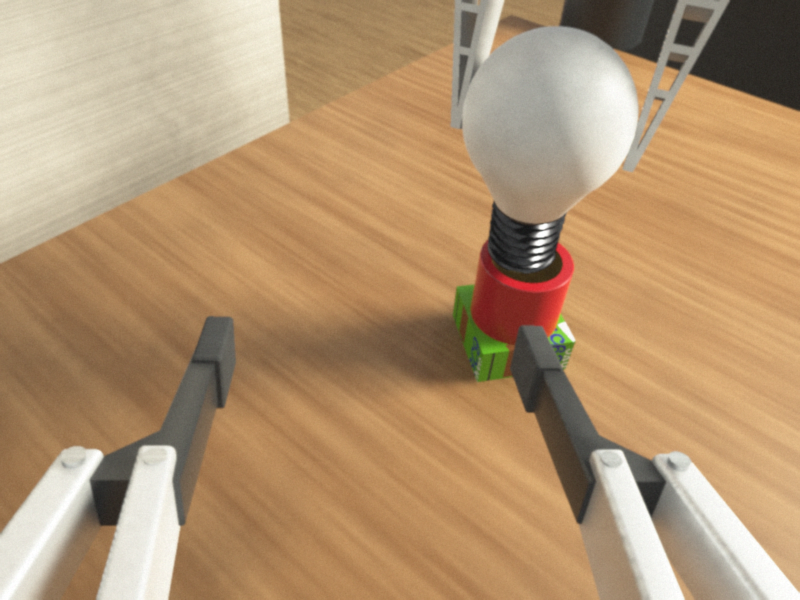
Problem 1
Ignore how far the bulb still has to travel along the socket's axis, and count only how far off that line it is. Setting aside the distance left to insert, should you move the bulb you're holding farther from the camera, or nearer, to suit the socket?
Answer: Nearer
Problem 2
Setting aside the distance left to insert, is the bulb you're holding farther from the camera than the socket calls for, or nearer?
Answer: Farther
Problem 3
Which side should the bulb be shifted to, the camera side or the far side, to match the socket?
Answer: The camera side, 2.6 mm.
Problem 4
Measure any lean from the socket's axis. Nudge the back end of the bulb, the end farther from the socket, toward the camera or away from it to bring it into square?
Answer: Away from it
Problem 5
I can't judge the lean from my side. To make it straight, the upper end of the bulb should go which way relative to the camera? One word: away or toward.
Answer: away
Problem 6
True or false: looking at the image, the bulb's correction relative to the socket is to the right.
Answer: True
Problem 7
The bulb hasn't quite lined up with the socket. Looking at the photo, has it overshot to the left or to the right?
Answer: It has overshot to the left.
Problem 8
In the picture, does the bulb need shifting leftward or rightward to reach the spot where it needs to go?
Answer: It needs shifting rightward.
